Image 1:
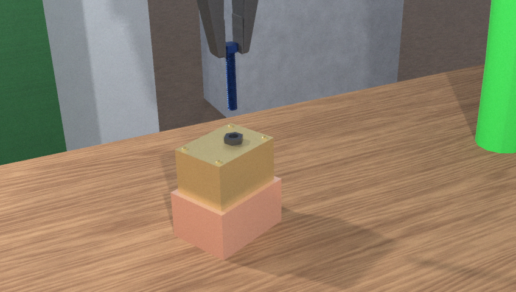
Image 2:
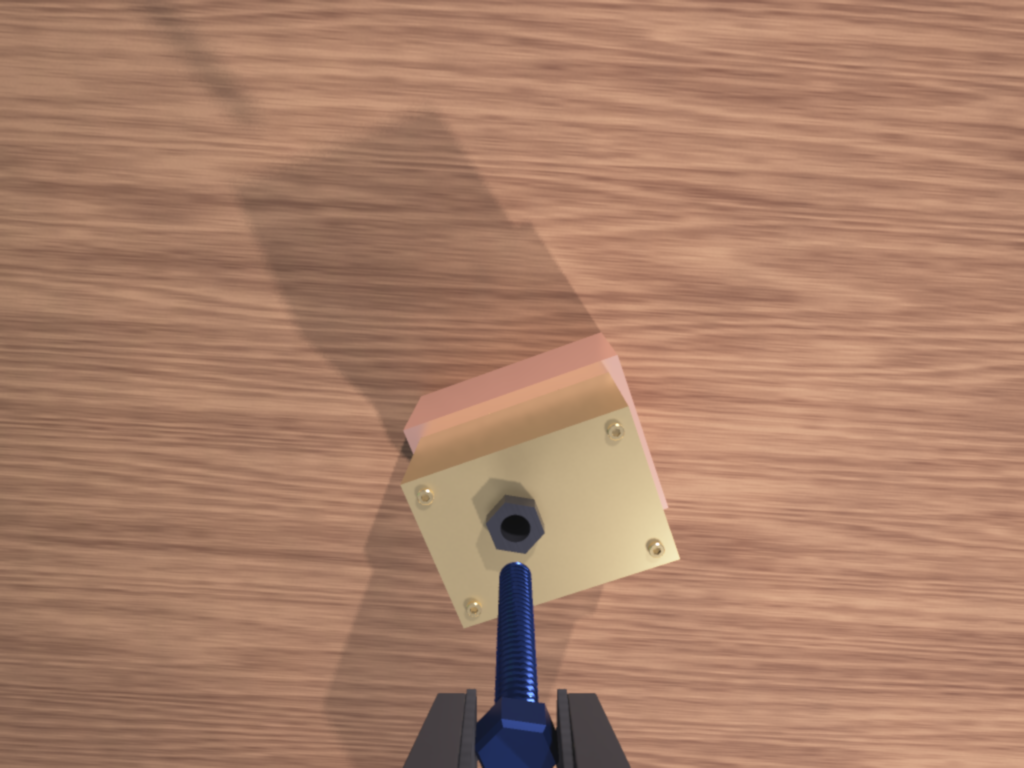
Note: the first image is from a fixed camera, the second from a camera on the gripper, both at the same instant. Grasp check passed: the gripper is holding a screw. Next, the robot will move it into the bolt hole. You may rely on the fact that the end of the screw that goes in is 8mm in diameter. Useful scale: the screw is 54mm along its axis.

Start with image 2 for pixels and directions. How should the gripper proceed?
It's lined up and straight, so push it straight in.
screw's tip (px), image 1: (232, 108)
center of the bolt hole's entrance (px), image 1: (233, 136)
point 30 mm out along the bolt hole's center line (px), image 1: (232, 102)
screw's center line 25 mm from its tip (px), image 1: (231, 79)
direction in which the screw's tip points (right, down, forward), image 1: [0.02, 0.90, 0.44]
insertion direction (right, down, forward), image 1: [0.02, 0.90, 0.44]
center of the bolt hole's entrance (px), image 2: (515, 528)
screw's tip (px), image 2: (515, 575)
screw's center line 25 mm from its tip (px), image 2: (515, 641)
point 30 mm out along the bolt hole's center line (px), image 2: (515, 588)
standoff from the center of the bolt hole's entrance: 24 mm
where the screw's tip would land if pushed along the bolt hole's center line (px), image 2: (515, 528)
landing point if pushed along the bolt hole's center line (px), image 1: (233, 136)
